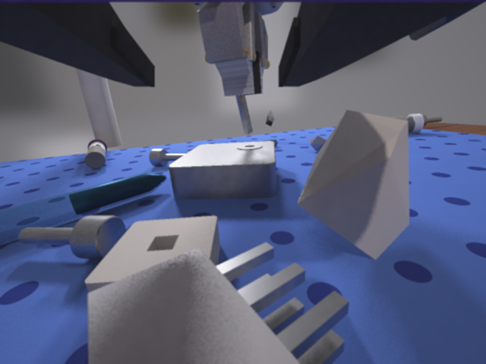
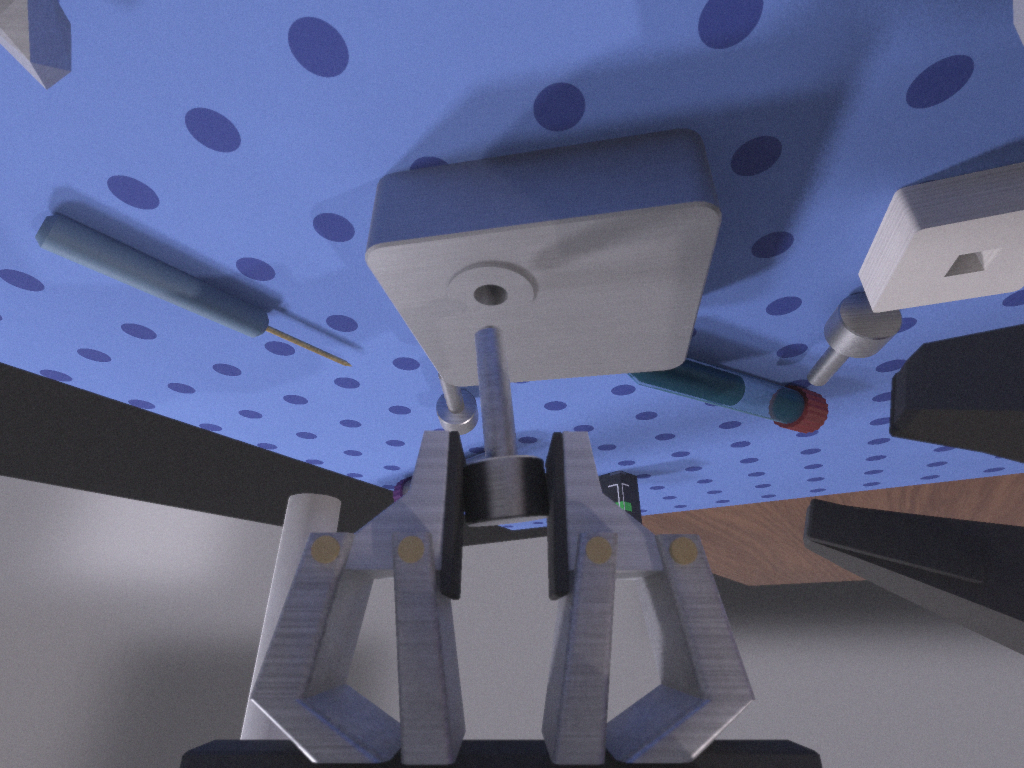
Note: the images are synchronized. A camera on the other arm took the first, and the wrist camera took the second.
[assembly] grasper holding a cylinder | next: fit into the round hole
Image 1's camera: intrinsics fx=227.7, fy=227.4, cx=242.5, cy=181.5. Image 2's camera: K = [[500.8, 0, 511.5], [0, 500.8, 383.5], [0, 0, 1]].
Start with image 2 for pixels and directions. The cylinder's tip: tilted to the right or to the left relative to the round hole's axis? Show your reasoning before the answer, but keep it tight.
Tip at [488, 329]
30 mm back along its center line: [501, 449]
If it were straight, that would be at [485, 444]
The difference has a component of 15.6 px to the right
At about 4.47 px/mm, that's 15.6 / 4.47 = 3.5 mm
Its back end leans asin(3.5 / 30) = 7° that way, so its tip points to the left
Answer: left

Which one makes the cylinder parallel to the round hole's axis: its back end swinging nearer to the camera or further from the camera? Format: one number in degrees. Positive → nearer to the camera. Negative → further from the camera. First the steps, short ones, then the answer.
If it were straight, the cylinder would be seen about 57° from end-on
It's seen about 65° from end-on
Its back end leans 65 - 57 = 8° further from the camera, so its tip points nearer to the camera
Answer: 8
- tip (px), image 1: [248, 133]
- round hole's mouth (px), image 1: [249, 146]
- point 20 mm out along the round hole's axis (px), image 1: [248, 122]
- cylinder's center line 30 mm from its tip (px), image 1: [240, 96]
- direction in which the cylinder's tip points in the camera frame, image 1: [0.23, 0.89, 0.39]
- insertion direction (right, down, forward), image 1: [0.07, 0.94, 0.34]
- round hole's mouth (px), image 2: [490, 295]
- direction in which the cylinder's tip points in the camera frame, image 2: [-0.11, -0.94, 0.32]
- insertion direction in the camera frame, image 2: [0.00, -0.89, 0.45]
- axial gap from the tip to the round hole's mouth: 10.5 mm
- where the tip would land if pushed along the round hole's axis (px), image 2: [489, 295]
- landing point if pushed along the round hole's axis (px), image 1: [249, 146]
